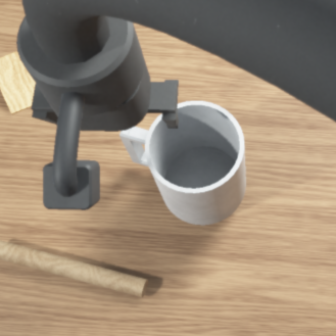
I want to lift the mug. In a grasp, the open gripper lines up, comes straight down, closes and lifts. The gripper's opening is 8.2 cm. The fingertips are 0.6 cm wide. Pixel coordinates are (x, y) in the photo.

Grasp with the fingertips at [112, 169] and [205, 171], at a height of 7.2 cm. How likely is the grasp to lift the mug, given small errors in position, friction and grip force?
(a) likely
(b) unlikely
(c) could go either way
a
